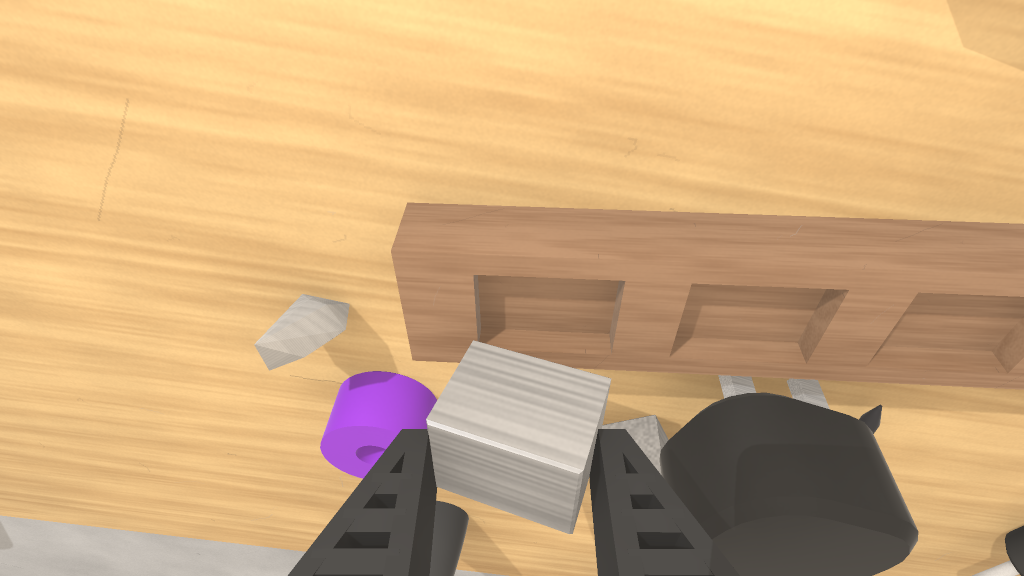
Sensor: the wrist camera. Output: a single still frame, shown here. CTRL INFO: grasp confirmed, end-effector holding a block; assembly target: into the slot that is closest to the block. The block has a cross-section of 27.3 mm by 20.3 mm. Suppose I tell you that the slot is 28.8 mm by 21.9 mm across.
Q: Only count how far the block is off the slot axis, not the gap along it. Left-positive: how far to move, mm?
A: -1 mm
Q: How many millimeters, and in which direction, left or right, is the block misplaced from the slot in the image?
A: 1 mm, left
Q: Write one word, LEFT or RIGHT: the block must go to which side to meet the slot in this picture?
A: RIGHT
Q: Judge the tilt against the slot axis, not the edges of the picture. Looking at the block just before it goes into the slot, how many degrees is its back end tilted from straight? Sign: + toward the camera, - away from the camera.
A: +5°
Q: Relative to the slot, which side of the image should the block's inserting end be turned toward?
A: Left
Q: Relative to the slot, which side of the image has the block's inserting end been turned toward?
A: Right
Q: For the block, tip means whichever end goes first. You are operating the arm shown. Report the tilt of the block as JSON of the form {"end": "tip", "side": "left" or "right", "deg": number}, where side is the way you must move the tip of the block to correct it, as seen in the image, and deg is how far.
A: {"end": "tip", "side": "left", "deg": 17}
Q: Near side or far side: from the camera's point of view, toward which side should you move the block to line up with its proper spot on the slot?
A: Near side
